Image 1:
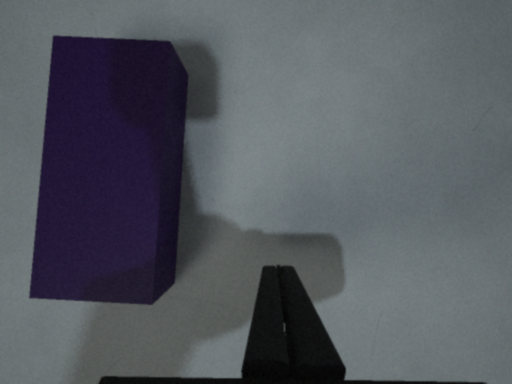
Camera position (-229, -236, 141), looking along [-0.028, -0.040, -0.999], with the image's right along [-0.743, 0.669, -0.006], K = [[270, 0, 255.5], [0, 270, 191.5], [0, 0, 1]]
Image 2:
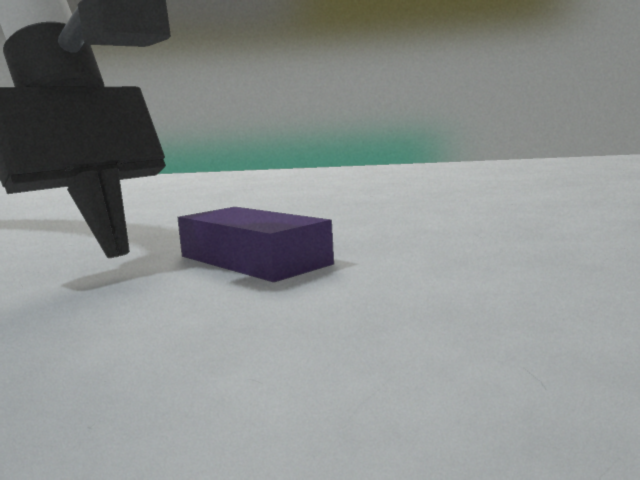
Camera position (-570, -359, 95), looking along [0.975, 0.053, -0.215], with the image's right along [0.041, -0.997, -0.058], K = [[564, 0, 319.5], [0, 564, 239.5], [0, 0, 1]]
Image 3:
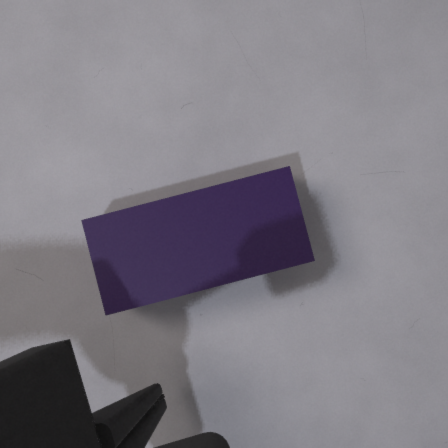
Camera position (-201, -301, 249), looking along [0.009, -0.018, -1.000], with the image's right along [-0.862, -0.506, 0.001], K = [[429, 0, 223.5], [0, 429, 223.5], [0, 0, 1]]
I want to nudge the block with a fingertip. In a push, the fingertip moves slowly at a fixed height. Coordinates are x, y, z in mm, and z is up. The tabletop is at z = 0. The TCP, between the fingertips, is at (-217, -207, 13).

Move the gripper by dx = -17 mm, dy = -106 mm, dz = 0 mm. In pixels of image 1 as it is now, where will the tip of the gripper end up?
(158, 80)

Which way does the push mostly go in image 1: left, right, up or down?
up

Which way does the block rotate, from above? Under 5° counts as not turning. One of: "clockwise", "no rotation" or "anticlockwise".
anticlockwise

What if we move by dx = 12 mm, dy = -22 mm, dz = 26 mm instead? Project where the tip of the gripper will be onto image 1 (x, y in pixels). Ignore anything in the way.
(219, 262)
